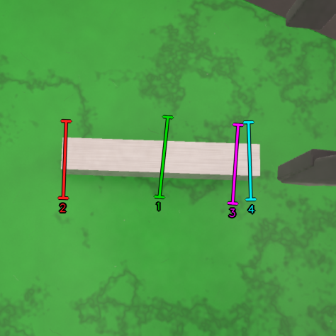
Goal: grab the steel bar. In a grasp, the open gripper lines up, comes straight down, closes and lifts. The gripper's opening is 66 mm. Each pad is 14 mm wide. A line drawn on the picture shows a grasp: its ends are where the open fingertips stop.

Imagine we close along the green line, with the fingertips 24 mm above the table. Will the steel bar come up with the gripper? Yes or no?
Yes
